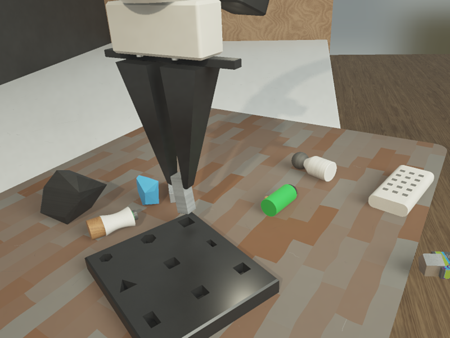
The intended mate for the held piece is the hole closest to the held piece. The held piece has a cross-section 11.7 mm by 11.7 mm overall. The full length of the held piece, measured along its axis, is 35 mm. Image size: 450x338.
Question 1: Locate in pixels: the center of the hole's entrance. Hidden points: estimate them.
(186, 222)
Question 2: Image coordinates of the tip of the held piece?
(187, 211)
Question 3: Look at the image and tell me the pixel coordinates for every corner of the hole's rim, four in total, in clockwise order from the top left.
(177, 221), (188, 216), (195, 222), (184, 227)
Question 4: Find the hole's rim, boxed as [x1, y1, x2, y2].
[177, 216, 195, 227]
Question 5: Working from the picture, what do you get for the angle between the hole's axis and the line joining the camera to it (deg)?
55.7
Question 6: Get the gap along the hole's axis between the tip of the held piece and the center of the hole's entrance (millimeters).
11.3
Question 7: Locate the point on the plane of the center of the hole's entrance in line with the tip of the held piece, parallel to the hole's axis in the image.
(188, 221)
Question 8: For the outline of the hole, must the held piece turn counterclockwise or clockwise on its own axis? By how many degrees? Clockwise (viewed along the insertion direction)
Unclear from this view: probably between 47.0 degrees clockwise and 15.0 degrees clockwise. I'd look again from closer, or from another side.
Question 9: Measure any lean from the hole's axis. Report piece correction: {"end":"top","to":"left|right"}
{"end":"top","to":"right"}
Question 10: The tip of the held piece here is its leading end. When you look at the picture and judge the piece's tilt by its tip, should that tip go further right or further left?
The tip should go further left.
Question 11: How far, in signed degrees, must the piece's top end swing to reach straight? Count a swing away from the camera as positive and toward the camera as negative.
-9.3°
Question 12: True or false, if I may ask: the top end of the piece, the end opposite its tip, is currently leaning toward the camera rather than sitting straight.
False
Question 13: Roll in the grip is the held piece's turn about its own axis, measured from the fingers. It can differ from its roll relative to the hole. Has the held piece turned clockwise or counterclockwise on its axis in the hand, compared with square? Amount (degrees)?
Unclear from this view: somewhere between 5.0 degrees clockwise and 28.0 degrees counterclockwise. I'd look again from closer, or from another side.
